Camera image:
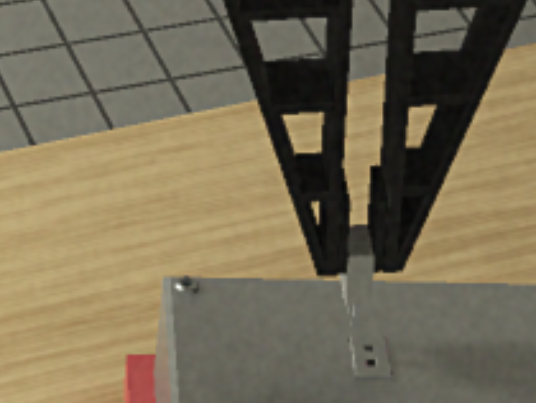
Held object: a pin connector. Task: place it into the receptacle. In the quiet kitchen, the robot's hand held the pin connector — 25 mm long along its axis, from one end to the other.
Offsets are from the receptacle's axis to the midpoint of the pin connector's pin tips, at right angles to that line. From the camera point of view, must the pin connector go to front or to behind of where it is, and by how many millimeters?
To front, 2.6 mm
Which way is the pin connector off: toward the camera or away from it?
Away from the camera, 2.6 mm.
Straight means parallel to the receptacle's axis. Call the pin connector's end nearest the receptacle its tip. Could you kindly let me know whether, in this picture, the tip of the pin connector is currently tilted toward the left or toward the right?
The tip is tilted toward the right.
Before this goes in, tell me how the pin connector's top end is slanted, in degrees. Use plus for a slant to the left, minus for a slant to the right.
+4.5°
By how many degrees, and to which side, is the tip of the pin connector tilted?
4.5° to the right
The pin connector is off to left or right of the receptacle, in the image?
Left
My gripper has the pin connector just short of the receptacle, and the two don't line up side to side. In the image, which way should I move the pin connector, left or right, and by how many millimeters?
Right, 5.4 mm
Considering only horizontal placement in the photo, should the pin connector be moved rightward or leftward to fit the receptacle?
It should be moved rightward.
